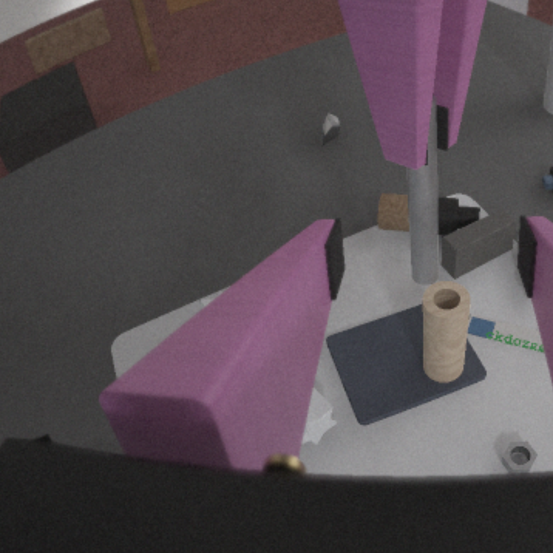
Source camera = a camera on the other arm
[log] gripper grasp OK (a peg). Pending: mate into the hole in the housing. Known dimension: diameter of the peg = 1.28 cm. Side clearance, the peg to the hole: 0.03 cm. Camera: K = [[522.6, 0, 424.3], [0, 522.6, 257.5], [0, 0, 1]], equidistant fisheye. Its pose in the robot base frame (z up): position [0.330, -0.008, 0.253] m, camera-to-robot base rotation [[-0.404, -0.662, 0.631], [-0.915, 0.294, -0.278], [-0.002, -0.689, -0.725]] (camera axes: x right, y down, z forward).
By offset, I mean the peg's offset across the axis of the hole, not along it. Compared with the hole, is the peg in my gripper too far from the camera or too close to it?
It's too far from the camera.
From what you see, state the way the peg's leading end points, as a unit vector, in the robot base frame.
[-0.11, 0.02, -0.99]
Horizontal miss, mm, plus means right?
-10.5 mm
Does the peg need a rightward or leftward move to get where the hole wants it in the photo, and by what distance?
Rightward, 10.5 mm
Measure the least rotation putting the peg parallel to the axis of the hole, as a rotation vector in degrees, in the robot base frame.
[-1, -6, 0]
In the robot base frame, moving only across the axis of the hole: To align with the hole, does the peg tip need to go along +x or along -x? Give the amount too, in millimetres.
-x, 7.1 mm
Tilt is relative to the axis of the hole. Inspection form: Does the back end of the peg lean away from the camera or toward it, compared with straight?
The back end leans 6° away from the camera.
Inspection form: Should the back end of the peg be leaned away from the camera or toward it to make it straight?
The back end should be leaned 6° toward the camera.
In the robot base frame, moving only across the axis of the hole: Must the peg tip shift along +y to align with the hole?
no
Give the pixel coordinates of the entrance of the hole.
[446, 299]
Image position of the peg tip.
[425, 277]
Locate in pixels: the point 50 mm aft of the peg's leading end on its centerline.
[422, 188]
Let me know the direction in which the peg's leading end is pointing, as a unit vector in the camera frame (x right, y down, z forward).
[0.03, 0.76, 0.64]
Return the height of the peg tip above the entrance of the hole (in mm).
12.6 mm
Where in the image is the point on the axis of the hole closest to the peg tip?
[447, 282]
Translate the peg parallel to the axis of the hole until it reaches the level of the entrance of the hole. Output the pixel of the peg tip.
[425, 294]
